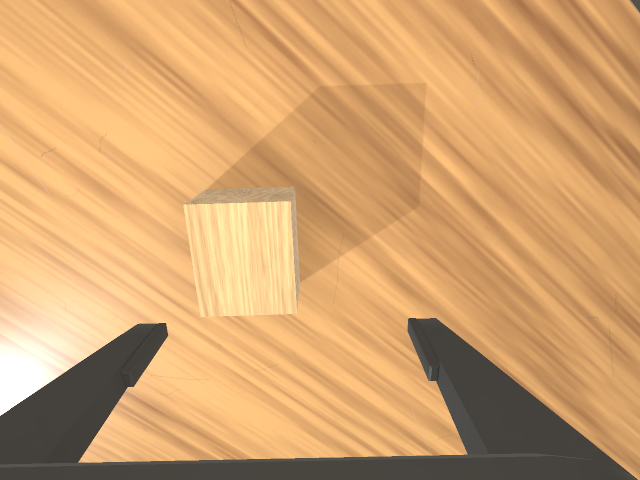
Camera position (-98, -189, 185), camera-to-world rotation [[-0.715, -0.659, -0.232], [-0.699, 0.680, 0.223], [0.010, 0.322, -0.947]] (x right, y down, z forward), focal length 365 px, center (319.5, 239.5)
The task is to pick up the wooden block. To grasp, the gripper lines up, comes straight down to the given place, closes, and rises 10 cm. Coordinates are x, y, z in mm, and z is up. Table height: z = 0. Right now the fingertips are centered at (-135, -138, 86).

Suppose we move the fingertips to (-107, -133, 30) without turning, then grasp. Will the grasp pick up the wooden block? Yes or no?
Yes
